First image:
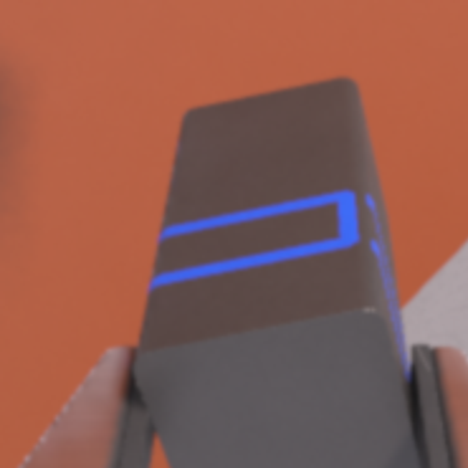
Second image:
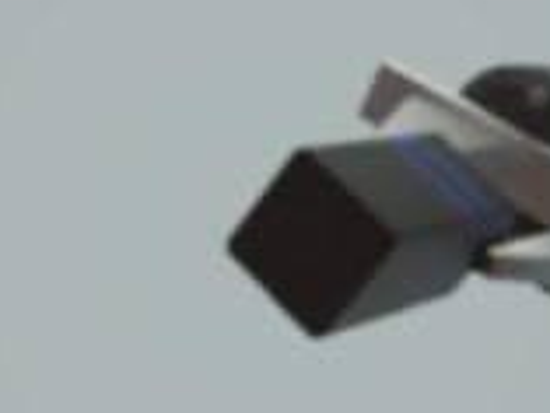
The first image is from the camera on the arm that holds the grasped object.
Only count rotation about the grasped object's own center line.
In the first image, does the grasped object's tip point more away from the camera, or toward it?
Away
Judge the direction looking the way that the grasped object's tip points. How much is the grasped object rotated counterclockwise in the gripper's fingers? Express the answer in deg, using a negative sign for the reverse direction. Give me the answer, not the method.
13.8
